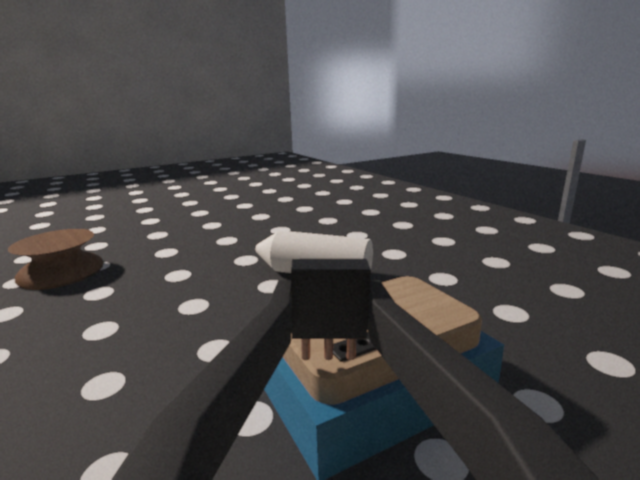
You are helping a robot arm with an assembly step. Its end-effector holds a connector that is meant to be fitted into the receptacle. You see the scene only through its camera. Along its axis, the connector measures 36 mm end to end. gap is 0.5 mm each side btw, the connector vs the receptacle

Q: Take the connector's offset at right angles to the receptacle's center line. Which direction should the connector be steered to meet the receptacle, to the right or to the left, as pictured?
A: It should be steered to the right.
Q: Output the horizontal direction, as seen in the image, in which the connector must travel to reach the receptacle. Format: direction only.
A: right
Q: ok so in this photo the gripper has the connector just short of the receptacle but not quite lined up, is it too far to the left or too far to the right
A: too far to the left
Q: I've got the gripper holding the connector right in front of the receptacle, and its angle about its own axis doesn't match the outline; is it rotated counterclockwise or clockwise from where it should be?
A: It's rotated 26° clockwise from where it should be.
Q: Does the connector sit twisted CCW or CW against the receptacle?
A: It sits twisted 26° CW.
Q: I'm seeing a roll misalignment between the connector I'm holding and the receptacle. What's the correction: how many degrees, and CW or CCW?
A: 26° CCW
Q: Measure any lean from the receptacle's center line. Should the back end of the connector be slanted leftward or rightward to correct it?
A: It should be slanted leftward.
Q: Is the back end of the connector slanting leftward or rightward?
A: It slants rightward.
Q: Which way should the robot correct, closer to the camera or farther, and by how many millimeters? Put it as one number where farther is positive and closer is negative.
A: +13.4 mm
